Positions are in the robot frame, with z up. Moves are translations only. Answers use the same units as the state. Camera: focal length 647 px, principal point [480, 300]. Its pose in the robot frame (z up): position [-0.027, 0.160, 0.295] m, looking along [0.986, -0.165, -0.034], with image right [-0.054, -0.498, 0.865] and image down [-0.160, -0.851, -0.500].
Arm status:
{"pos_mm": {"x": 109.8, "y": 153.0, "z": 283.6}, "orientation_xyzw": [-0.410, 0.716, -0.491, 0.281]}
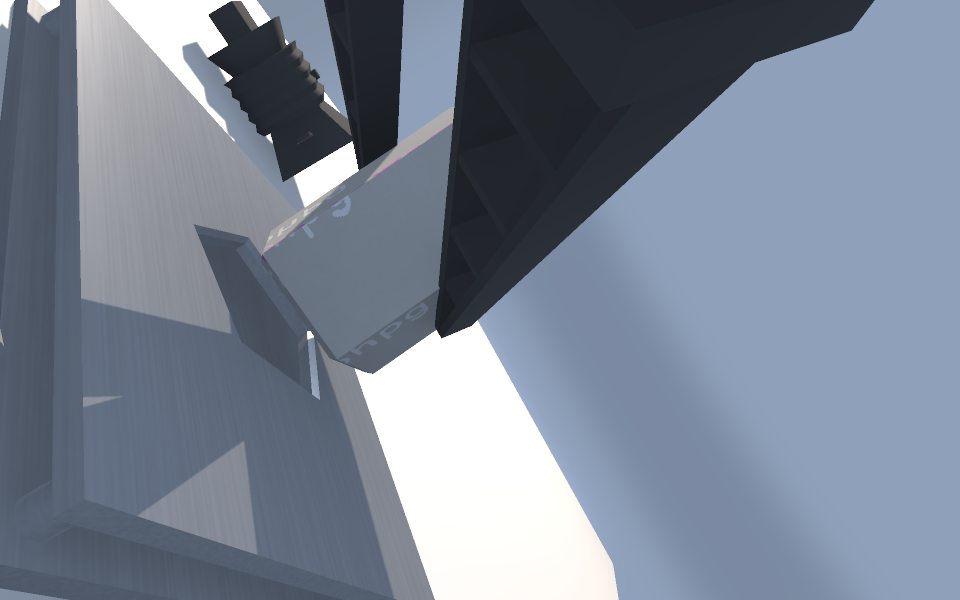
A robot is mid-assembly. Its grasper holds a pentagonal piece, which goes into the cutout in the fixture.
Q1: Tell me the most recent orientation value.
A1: [-0.410, 0.716, -0.491, 0.281]

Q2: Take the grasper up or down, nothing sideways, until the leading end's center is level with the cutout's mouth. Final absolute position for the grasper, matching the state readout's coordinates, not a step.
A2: {"x": 109.8, "y": 153.0, "z": 277.3}
